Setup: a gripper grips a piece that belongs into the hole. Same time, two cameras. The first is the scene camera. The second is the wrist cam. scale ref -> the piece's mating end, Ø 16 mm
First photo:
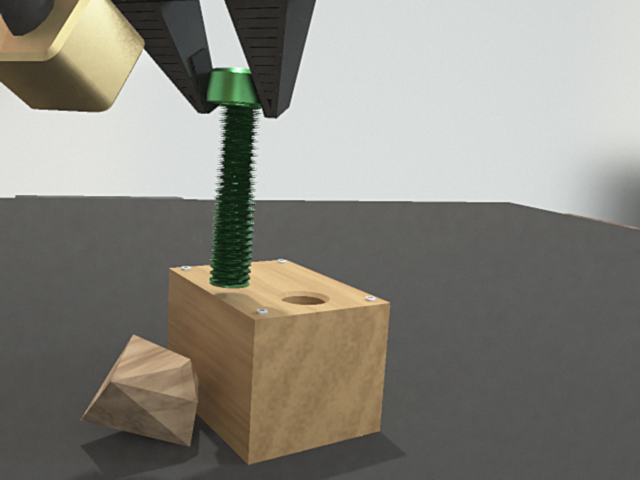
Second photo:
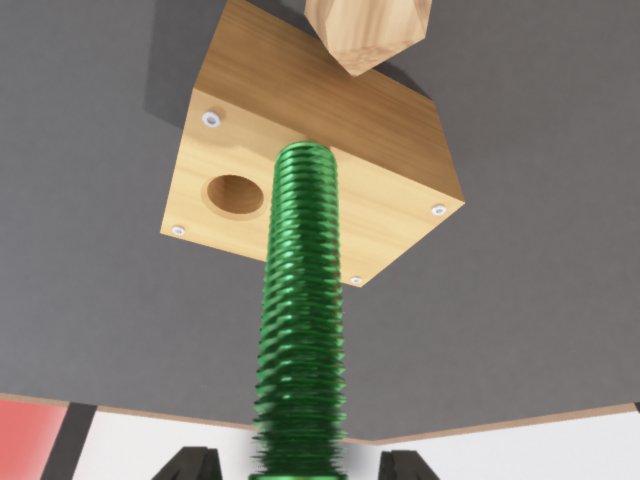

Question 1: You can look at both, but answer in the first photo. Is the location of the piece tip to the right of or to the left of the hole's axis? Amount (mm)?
Left, 28.5 mm
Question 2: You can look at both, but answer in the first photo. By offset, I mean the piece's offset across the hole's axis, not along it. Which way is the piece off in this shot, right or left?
It's off to the left.
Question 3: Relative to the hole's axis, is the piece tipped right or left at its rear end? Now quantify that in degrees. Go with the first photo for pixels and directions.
Right, 1°
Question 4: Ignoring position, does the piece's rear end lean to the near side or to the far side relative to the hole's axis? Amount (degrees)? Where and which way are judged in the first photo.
Far side, 3°
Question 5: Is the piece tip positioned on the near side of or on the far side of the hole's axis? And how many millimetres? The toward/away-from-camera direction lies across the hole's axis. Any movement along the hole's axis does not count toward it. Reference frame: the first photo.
Near side, 2.7 mm
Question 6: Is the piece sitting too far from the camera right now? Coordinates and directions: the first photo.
No
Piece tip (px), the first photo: x=229, y=284
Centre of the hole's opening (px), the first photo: x=303, y=297
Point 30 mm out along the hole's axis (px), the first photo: x=308, y=220
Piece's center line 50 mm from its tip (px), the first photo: x=237, y=151
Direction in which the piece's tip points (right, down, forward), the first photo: [-0.08, 0.99, 0.12]
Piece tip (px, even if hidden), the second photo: x=306, y=164
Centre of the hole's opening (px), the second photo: x=235, y=199
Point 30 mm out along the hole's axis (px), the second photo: x=217, y=286
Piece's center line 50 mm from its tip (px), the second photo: x=301, y=367
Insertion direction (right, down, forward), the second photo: [0.01, -0.81, 0.58]
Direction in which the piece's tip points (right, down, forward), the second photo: [0.00, -0.84, 0.54]
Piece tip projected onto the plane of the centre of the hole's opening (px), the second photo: x=306, y=151
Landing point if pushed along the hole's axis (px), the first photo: x=229, y=296
